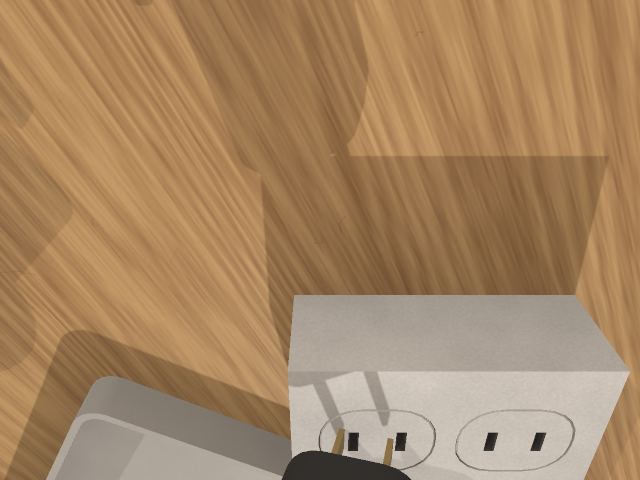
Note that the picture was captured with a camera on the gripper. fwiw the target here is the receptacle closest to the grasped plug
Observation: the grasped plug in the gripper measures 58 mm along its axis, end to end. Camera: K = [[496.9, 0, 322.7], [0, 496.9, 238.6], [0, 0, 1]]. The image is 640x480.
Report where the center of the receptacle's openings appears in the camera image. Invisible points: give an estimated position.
(377, 442)
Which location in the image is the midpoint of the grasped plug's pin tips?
(365, 442)
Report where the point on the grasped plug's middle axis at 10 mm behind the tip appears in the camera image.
(358, 471)
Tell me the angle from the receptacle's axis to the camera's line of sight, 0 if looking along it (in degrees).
53°
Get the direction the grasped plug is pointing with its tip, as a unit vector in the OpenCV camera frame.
[0.25, -0.33, 0.91]
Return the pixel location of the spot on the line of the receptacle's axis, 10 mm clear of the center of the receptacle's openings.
(380, 476)
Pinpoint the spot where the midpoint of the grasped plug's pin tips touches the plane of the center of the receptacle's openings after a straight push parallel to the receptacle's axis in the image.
(365, 434)
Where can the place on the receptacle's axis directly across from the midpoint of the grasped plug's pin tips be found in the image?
(377, 449)
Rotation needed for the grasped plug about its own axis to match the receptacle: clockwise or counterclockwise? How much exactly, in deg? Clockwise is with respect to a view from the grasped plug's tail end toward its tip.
0°
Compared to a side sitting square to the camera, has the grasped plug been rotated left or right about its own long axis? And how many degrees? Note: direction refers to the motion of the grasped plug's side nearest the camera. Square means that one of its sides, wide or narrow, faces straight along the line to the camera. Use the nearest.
Left, 8°
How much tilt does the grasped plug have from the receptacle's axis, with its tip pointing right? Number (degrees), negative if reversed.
13
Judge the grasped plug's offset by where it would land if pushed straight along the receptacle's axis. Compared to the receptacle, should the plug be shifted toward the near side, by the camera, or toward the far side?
Toward the far side, 3.3 mm.
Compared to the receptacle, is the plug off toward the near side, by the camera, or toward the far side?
Toward the near side, 3.3 mm.
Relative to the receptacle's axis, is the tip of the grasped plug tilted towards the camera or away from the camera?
Away
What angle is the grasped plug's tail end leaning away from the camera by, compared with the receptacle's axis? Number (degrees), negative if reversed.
-12
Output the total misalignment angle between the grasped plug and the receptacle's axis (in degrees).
18°
